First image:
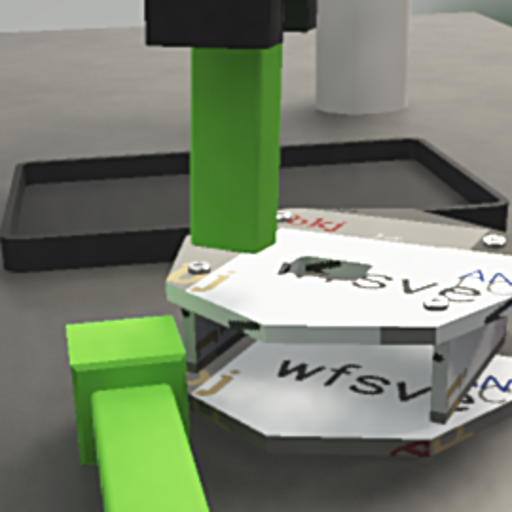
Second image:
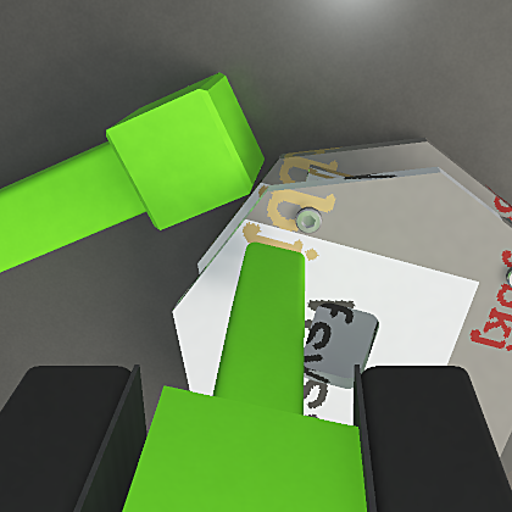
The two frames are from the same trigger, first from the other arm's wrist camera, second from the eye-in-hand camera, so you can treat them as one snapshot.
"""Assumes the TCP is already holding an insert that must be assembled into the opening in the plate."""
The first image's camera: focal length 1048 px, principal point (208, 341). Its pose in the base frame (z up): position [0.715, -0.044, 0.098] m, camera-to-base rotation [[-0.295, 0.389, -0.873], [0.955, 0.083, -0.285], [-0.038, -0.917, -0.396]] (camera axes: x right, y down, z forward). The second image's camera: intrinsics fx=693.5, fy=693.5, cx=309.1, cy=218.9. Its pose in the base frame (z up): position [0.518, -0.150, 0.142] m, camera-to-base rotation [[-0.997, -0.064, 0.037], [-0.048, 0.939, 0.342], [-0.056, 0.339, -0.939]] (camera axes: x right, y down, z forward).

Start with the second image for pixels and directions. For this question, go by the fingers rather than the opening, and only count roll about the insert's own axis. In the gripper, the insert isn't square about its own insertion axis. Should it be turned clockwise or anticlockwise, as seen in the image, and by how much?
anticlockwise, 14°
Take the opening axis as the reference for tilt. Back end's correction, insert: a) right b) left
b
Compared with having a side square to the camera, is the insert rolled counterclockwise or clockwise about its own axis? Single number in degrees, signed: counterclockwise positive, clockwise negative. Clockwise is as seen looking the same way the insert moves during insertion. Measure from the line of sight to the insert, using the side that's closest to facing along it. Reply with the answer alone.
-7
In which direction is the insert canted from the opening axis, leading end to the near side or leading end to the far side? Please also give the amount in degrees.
near side, 1°
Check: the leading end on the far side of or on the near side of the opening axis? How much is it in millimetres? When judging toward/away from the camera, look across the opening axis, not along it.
near side, 14.9 mm
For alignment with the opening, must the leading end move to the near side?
no
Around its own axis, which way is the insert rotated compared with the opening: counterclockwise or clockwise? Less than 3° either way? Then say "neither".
neither
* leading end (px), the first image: (233, 244)
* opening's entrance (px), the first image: (327, 268)
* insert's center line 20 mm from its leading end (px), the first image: (235, 141)
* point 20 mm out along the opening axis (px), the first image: (327, 172)
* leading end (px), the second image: (267, 284)
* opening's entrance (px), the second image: (338, 346)
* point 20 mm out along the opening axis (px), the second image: (336, 410)
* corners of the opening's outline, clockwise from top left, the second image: (318, 299), (382, 316), (357, 391), (295, 375)
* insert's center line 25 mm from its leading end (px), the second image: (257, 367)
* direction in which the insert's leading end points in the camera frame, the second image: [0.00, -0.37, 0.93]
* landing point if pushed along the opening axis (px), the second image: (272, 265)
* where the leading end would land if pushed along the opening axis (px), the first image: (234, 284)
